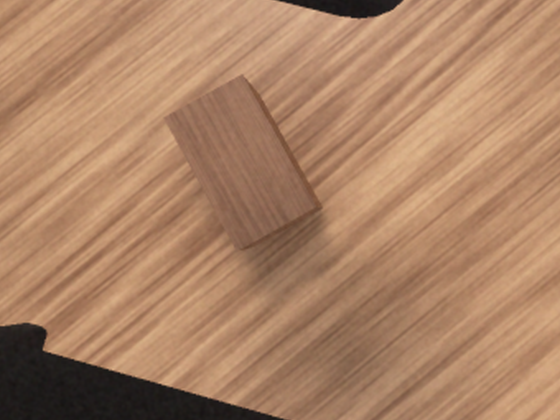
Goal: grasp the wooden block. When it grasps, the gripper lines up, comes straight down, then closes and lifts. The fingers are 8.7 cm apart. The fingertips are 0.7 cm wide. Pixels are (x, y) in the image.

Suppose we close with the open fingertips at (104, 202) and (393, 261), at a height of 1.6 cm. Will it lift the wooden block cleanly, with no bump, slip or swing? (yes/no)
no
